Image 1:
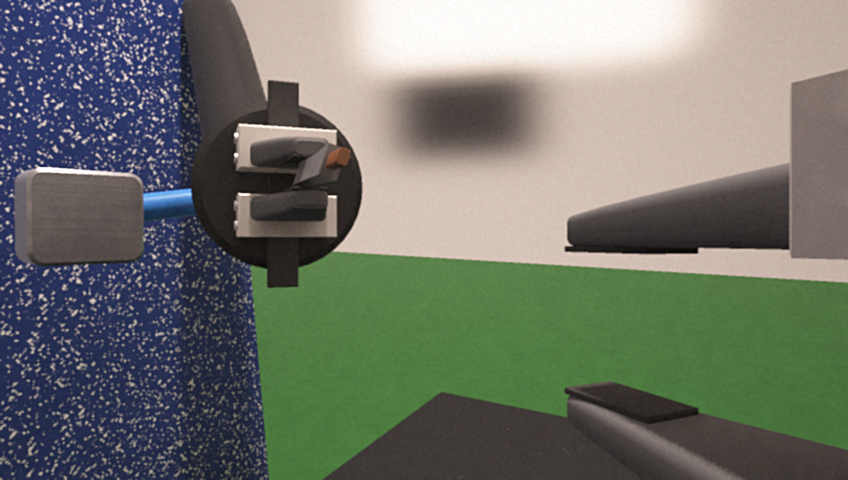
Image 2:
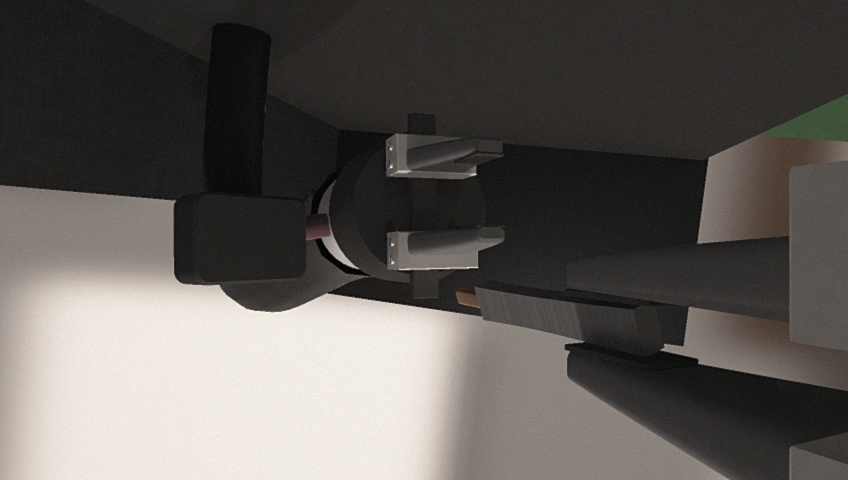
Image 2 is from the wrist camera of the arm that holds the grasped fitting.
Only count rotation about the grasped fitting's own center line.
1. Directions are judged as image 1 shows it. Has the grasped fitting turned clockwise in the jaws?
Yes
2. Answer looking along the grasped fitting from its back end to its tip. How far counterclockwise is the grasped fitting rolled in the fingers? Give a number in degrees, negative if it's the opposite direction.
18
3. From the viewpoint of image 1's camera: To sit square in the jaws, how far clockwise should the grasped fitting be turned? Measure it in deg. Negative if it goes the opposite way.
-18
